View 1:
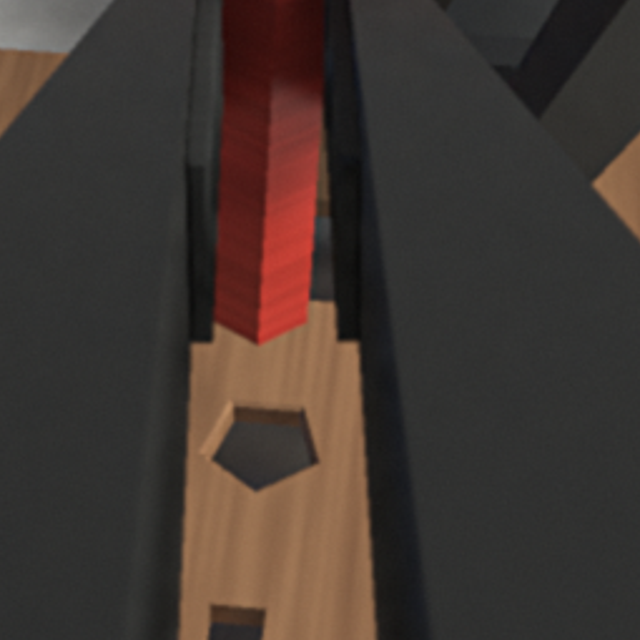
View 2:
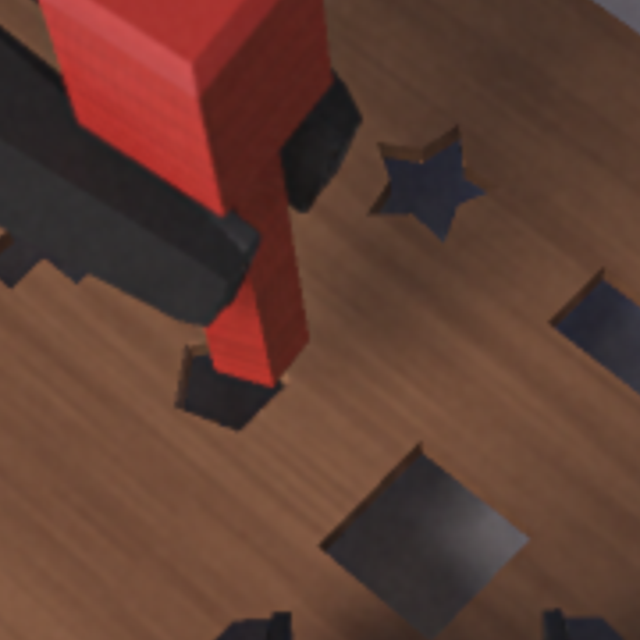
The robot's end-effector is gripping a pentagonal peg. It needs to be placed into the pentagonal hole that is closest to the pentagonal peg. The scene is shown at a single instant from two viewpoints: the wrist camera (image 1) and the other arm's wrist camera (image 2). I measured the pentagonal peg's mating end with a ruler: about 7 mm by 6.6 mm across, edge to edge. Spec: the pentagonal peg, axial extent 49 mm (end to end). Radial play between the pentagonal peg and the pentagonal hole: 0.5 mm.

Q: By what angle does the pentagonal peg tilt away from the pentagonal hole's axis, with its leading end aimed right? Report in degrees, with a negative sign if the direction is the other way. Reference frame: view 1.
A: -3
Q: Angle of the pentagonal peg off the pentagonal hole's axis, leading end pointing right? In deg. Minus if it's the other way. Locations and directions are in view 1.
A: -3
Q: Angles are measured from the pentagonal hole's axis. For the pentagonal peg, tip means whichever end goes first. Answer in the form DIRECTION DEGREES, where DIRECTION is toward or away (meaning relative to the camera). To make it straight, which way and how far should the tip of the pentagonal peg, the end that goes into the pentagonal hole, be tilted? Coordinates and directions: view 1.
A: away 4
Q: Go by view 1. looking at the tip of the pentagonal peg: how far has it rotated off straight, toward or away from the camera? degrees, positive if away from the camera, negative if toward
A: -4°
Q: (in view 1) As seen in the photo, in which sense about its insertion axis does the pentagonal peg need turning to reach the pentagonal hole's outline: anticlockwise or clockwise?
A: clockwise
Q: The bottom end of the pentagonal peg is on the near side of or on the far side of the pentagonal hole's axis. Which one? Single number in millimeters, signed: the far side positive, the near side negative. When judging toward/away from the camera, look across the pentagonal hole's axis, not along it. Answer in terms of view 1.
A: 4.0
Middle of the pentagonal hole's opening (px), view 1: [261, 442]
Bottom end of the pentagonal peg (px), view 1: [258, 312]
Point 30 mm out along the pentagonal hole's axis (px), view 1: [259, 145]
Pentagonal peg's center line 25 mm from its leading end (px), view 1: [273, 35]
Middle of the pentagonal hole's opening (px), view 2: [229, 378]
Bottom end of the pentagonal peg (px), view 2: [258, 342]
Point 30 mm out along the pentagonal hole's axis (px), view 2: [168, 161]
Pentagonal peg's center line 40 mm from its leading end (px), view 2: [194, 50]
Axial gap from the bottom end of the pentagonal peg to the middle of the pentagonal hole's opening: 9.6 mm
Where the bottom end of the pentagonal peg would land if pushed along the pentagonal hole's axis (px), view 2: [273, 403]
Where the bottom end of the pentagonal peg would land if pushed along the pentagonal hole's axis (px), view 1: [258, 400]
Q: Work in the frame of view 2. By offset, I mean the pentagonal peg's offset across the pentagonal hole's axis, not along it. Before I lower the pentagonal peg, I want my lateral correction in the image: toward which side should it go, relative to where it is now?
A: The left.
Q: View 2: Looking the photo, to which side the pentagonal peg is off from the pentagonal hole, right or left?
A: Right
